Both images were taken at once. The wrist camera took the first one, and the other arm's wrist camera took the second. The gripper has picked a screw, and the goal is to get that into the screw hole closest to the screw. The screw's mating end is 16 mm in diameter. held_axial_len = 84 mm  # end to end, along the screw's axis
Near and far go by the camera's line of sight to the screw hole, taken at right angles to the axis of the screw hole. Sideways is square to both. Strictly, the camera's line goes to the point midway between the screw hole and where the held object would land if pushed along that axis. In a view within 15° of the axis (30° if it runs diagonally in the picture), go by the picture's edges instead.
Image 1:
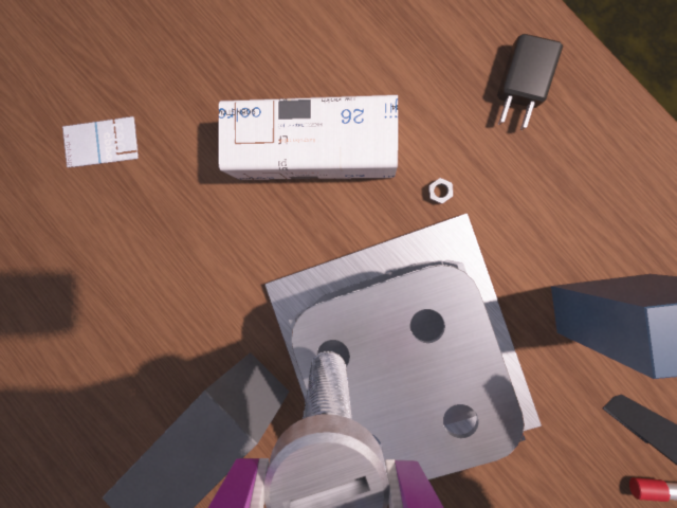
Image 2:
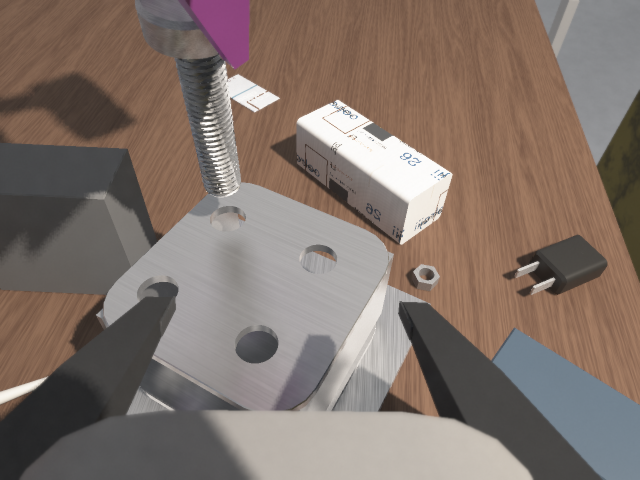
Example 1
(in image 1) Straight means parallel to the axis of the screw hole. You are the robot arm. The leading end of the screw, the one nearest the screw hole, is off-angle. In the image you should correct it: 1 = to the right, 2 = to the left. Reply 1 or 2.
1

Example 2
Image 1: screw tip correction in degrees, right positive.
7.6

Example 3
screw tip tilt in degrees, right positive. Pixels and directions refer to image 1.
-7.6

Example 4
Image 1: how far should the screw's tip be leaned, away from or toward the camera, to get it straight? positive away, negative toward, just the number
+1.8°

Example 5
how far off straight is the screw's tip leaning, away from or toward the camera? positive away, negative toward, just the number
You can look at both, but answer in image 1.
-1.8°
